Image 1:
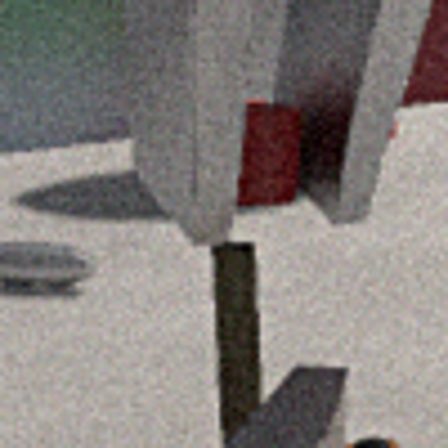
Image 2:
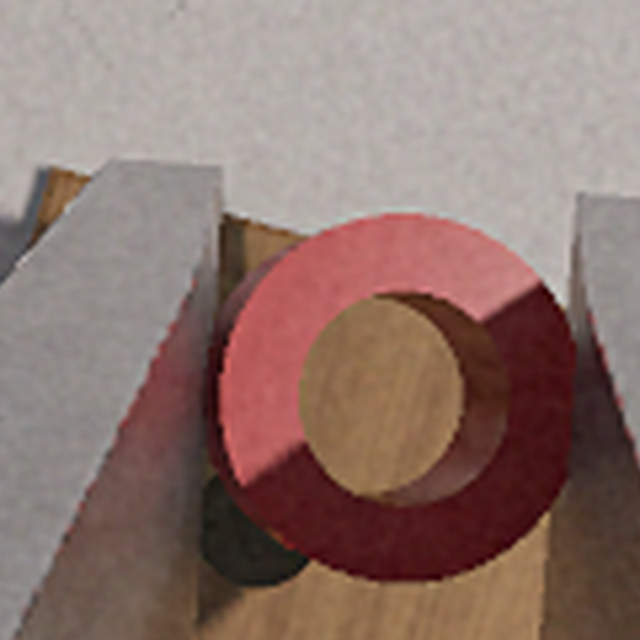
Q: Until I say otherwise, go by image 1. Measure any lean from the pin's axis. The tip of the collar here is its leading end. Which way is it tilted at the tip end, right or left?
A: left
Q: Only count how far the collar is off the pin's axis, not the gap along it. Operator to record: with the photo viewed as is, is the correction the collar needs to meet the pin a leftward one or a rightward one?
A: Leftward
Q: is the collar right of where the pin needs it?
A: yes
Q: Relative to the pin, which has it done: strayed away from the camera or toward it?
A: away
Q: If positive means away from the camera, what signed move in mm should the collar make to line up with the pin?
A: -8 mm
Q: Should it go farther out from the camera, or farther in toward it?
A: Farther in toward the camera, 8 mm.
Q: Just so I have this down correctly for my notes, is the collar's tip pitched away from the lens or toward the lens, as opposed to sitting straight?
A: Toward
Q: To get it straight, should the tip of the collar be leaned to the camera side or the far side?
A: Lean it 3.0° to the far side.
